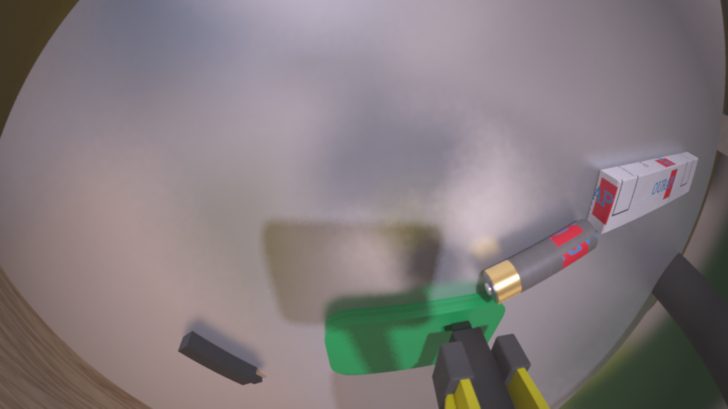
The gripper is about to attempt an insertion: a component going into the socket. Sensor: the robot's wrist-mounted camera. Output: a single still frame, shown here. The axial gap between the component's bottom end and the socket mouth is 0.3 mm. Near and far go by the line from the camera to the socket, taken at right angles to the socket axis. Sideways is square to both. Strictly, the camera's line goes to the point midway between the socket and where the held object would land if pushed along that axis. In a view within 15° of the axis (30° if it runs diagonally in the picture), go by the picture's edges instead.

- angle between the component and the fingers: 11 degrees
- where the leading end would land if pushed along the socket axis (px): (458, 323)
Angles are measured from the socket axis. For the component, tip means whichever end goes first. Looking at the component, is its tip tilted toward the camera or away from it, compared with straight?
away
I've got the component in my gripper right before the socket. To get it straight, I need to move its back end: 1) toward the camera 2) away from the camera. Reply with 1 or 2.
2
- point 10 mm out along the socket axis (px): (458, 347)
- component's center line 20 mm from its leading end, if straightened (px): (475, 364)
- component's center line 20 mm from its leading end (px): (474, 364)
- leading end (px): (459, 324)
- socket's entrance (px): (451, 327)
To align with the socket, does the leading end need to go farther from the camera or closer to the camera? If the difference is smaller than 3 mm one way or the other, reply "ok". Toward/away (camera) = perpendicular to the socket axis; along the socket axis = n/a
ok
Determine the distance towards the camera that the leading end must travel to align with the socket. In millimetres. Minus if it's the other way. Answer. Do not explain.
0
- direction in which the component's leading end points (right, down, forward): [-0.07, -0.47, 0.88]
